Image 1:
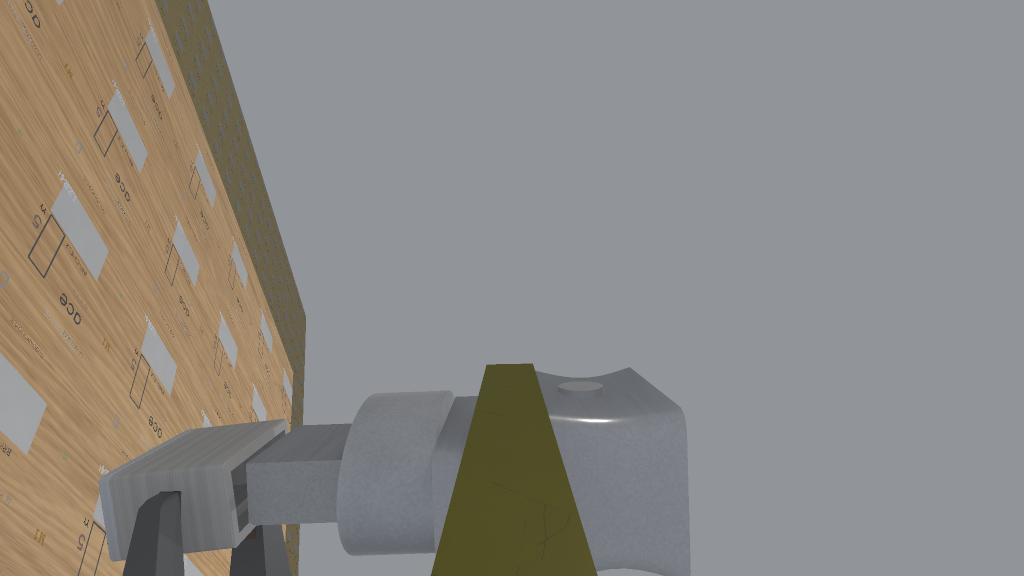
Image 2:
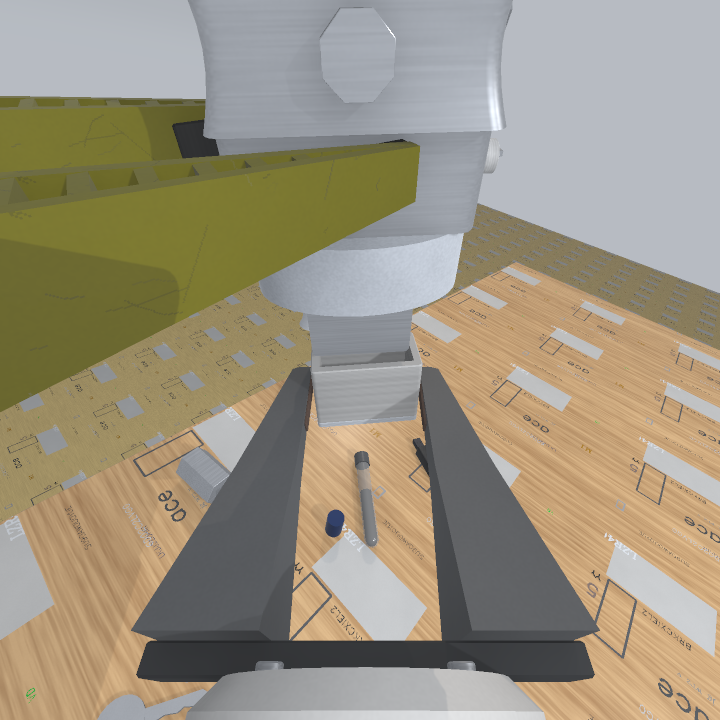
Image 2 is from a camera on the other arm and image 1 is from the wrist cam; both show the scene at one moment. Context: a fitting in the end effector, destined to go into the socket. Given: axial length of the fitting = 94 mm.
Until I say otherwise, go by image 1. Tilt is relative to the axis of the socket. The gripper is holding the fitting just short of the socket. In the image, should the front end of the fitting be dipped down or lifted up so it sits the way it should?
down
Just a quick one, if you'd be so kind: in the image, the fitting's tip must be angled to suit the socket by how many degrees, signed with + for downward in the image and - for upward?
+4.1°
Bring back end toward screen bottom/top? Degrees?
Toward screen top, 4.1°
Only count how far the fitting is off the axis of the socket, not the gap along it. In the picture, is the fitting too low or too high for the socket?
It's too high in the picture.
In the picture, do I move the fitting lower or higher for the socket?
Move it lower in the picture.
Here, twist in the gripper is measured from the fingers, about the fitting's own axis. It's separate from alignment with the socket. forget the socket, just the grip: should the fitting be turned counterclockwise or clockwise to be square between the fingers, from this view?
counterclockwise
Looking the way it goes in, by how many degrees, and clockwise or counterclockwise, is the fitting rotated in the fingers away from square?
It's rotated 26.3° clockwise away from square.
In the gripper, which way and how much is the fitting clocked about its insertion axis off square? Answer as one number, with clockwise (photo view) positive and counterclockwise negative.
26.3°
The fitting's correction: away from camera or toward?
Away from the camera.
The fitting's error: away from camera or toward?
Toward the camera.
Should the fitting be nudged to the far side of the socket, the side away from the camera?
Yes
